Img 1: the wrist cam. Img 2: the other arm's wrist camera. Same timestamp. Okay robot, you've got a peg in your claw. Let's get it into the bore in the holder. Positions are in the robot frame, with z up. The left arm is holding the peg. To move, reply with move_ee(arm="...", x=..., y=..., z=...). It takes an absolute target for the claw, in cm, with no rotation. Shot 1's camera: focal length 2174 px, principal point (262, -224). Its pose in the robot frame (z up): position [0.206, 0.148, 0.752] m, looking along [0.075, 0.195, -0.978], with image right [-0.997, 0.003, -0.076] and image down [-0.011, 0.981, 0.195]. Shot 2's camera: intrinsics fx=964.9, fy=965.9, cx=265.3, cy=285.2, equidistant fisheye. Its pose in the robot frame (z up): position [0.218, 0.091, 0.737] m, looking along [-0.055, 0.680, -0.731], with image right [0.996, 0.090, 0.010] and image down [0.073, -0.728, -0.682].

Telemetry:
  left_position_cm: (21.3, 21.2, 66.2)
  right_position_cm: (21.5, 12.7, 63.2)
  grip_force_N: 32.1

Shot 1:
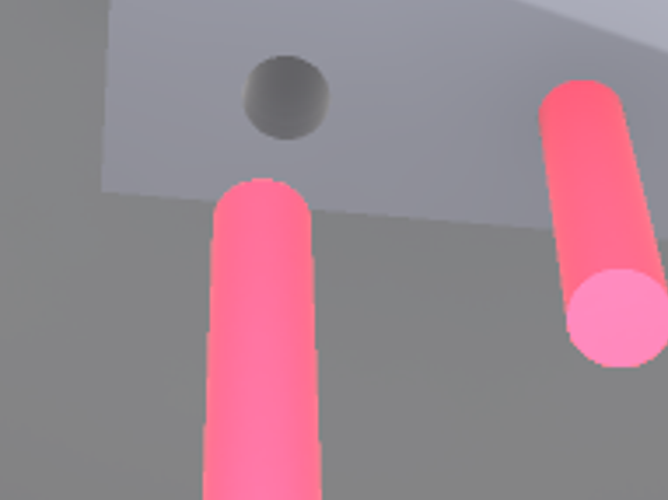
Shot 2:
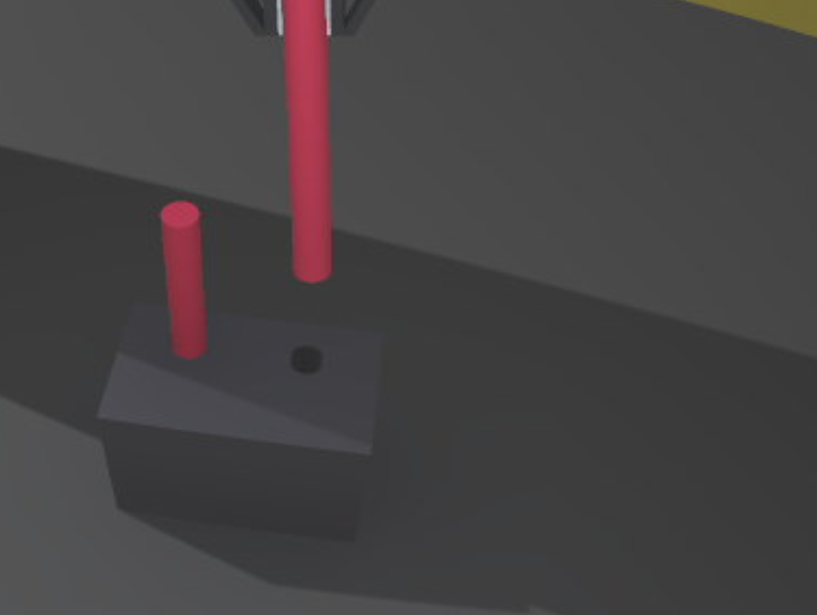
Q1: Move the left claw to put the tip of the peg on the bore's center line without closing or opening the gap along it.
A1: move_ee(arm="left", x=21.3, y=21.2, z=66.2)
